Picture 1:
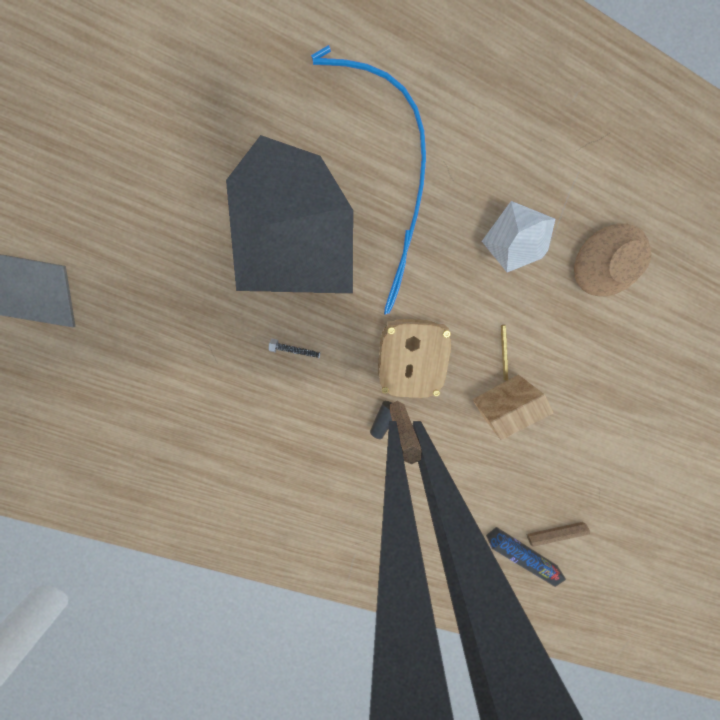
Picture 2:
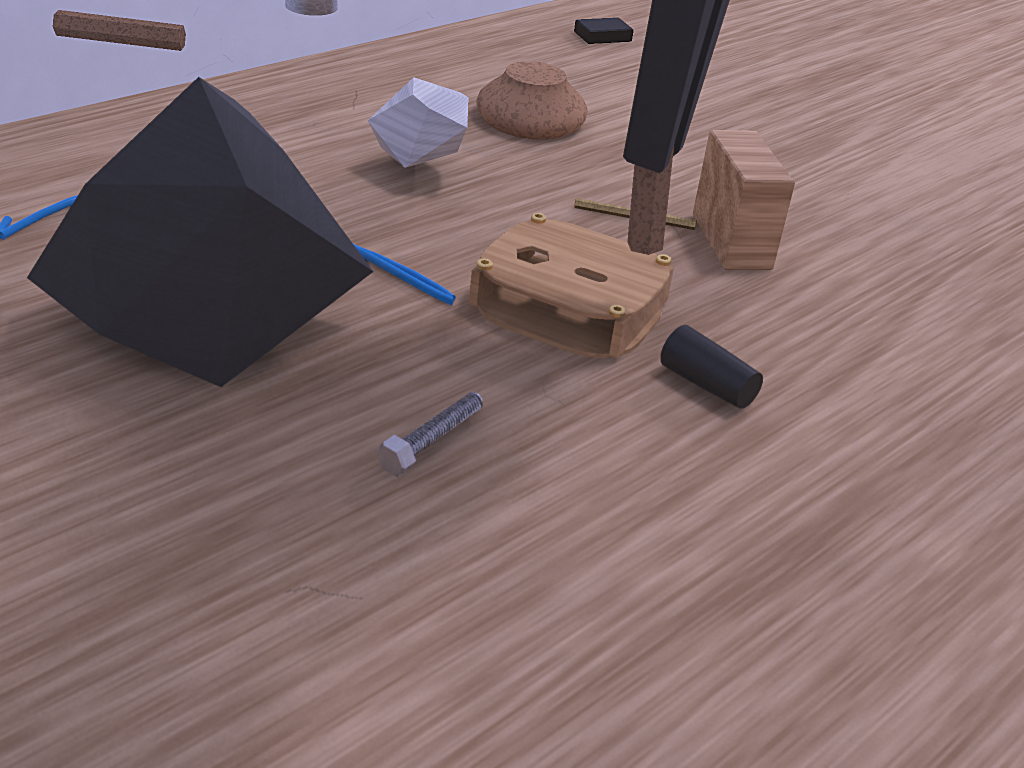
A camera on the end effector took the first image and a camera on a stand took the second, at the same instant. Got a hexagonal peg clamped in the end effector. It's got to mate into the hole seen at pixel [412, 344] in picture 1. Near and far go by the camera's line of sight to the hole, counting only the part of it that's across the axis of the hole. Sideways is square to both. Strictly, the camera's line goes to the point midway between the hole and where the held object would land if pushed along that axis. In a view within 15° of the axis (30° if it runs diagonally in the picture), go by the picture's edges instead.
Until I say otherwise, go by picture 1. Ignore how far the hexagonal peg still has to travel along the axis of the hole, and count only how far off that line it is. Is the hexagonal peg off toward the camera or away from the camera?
away from the camera
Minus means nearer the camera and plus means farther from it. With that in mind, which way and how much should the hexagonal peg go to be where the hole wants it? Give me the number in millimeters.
-32.6 mm
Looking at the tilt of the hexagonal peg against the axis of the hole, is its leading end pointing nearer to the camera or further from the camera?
further
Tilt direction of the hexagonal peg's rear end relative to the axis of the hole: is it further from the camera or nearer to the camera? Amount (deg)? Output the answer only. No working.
nearer, 4°
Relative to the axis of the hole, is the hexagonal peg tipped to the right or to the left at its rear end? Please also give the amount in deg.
right, 2°
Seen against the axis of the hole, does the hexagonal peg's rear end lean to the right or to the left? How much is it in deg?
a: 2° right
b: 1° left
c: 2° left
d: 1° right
a
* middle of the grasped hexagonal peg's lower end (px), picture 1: (397, 407)
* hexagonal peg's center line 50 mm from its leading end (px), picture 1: (409, 448)
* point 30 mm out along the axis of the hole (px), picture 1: (421, 358)
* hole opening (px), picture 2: (532, 254)
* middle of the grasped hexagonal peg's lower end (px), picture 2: (644, 246)
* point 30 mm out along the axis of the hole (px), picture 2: (543, 172)
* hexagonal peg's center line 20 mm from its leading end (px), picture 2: (650, 186)
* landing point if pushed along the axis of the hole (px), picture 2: (633, 306)
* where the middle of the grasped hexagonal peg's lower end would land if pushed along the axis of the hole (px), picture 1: (393, 393)
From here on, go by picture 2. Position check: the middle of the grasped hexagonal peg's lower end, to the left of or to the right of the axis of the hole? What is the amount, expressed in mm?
right, 35.0 mm
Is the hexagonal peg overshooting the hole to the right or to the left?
right
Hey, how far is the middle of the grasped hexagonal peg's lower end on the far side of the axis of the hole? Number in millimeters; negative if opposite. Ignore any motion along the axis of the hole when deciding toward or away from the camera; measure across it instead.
-23.3
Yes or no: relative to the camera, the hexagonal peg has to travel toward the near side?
No
